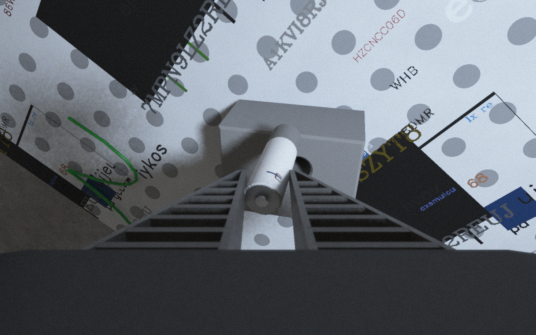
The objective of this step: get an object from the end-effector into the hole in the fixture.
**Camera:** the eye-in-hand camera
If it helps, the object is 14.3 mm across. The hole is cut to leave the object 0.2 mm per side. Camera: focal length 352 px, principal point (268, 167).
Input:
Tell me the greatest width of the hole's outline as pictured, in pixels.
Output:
27 px
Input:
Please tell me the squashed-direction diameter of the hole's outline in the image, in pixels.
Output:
22 px
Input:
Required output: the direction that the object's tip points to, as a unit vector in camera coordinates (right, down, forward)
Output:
[0.22, -0.52, 0.83]
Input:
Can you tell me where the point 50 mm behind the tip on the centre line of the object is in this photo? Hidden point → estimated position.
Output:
(262, 199)
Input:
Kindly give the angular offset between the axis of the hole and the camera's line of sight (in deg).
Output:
33°
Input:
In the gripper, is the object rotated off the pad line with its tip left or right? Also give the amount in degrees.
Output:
right, 13°
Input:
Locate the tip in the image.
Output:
(286, 137)
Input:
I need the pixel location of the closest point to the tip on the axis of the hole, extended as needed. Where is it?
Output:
(292, 185)
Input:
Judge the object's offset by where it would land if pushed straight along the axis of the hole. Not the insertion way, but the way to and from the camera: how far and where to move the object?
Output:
26.0 mm farther from the camera
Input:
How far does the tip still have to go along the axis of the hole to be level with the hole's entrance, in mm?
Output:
16.6 mm
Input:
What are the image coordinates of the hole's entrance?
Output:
(297, 169)
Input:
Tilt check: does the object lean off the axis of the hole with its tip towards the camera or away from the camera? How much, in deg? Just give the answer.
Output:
0°
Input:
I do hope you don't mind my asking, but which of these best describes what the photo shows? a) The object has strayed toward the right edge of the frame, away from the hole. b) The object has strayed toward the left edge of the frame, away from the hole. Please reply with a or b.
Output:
b
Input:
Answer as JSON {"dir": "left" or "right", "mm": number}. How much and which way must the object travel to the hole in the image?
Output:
{"dir": "right", "mm": 10.4}
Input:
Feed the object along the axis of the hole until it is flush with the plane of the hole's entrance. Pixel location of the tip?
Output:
(291, 122)
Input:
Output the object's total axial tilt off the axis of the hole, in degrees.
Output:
0°
